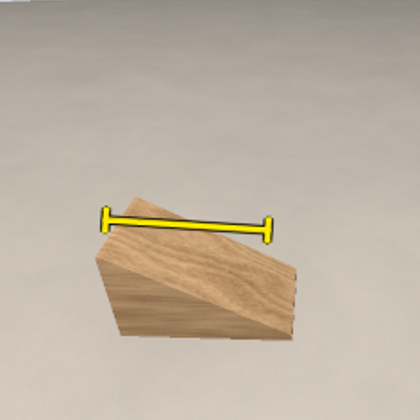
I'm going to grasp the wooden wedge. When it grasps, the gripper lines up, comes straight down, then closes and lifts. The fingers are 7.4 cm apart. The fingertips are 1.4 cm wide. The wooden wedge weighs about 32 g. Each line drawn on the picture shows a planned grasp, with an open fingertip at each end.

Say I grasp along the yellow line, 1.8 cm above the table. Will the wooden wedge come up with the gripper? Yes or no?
No
